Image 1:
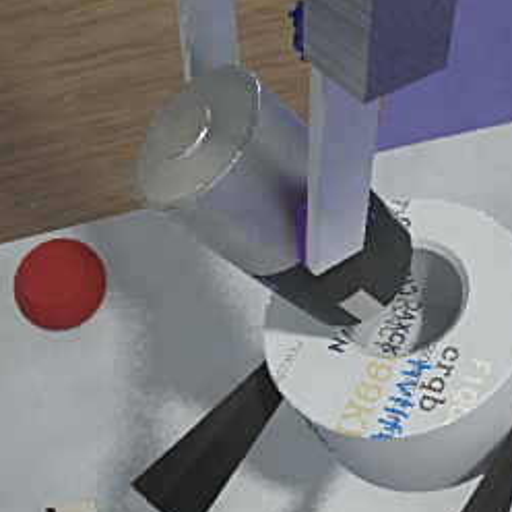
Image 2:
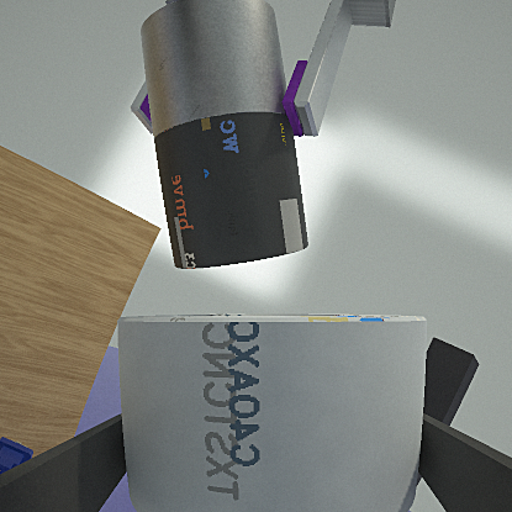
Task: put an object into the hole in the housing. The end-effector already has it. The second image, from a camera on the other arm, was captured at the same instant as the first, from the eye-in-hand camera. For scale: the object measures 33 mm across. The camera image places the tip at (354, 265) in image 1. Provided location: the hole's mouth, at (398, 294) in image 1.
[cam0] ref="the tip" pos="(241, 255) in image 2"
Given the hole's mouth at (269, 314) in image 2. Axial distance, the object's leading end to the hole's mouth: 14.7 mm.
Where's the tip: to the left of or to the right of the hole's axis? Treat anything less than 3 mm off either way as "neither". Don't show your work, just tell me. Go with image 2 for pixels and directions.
left

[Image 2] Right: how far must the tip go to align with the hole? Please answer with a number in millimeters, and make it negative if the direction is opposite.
6.9

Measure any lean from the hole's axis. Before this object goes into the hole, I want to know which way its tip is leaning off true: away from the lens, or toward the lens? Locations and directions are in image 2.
Away from the lens

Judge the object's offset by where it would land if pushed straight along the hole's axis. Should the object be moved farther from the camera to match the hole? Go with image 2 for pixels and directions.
Yes

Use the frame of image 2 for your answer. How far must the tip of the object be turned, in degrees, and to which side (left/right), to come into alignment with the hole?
8 degrees, left

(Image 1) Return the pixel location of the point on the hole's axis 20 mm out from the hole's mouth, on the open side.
(379, 248)

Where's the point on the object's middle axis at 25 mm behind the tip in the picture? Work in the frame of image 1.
(297, 219)

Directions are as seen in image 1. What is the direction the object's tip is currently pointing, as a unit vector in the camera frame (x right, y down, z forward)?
[0.59, 0.45, 0.67]

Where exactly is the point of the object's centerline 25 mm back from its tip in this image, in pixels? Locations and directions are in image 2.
(226, 154)

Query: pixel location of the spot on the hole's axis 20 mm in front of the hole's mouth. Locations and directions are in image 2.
(269, 236)

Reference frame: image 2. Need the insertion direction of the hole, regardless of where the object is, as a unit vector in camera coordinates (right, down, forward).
[0.00, 1.00, 0.09]

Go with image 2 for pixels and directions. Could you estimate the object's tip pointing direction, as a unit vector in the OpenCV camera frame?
[0.14, 0.93, 0.34]

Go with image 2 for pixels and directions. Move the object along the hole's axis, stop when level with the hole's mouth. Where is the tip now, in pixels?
(241, 315)

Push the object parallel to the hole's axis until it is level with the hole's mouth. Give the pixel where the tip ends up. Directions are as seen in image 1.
(369, 297)
